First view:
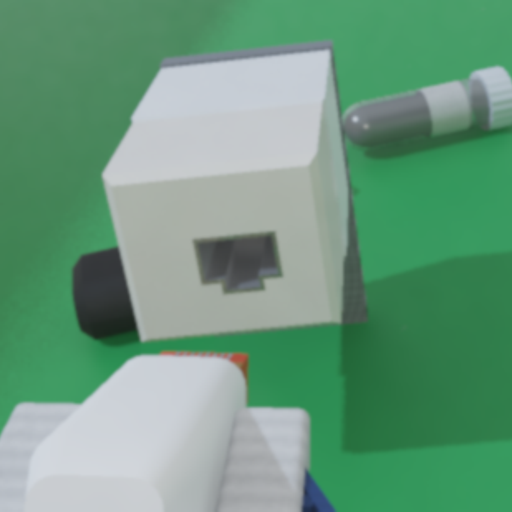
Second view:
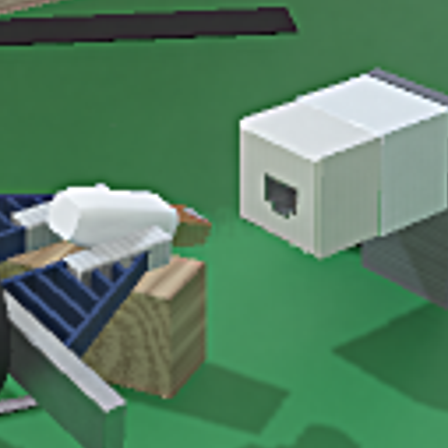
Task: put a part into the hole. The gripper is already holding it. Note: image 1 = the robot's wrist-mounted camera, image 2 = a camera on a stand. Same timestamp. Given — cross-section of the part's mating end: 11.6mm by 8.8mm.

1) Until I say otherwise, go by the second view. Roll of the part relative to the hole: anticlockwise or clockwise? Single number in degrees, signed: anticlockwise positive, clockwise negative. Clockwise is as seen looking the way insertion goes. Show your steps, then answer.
Across its tip, its midline runs from [190, 239] to [202, 211]
Matched to the hole, that would run from [192, 240] to [200, 211]
So it's rolled about 8° clockwise
Final answer: -8
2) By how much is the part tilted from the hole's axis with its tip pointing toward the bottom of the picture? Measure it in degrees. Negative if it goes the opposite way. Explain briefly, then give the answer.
Tip at [196, 225]
30 mm back along its center line: [117, 220]
If it were straight, that would be at [111, 257]
The difference has a component of 33.1 px toward the top of the picture
At about 3.71 px/mm, that's 33.1 / 3.71 = 8.9 mm
Its tail end leans asin(8.9 / 30) = 17° that way, so its tip points toward the bottom of the picture
Final answer: 17
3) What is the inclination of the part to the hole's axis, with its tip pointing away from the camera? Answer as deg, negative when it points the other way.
13
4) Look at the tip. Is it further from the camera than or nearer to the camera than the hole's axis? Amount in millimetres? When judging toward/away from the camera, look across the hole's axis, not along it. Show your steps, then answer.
The second view: tip at [196, 225], hole at [281, 194]
The first view: tip at [205, 376], hole at [238, 258]
Let g be the gap along the axis, d the offset away from the second view's camera, and s the offset downward in the second view
s ≈ -0.2 mm
In the second view it looks 25.4 mm out along the axis: 0.79 g + 0.61 d = 25.4
In the first view it looks -0.6 mm across the axis (right is positive): -0.58 d + 0.81 s = -0.6
Solving: g = 31.6 mm, d = 0.8 mm
Final answer: further, 0.8 mm
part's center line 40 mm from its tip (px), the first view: [123, 491]
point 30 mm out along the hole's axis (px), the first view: [212, 368]
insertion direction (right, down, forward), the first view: [0.01, -0.37, 0.93]
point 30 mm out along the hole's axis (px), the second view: [202, 224]
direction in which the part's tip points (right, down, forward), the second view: [0.75, 0.13, 0.65]
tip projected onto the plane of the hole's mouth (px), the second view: [279, 194]
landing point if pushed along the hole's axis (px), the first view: [233, 259]
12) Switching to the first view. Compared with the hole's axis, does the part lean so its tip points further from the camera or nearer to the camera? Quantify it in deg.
further, 20 deg
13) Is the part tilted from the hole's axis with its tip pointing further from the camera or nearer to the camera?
further
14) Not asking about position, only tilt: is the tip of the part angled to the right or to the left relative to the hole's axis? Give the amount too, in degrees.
right, 7 deg
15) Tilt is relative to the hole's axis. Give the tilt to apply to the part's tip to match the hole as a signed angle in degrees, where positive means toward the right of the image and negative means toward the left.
-7°
